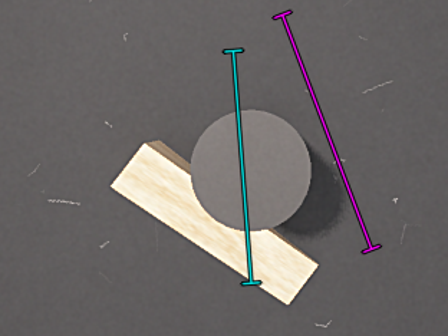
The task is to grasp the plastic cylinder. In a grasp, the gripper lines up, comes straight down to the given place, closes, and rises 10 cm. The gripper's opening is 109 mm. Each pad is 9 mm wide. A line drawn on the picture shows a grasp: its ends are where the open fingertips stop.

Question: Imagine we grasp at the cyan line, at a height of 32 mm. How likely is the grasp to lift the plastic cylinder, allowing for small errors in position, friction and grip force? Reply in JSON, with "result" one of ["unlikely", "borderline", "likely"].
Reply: {"result": "likely"}
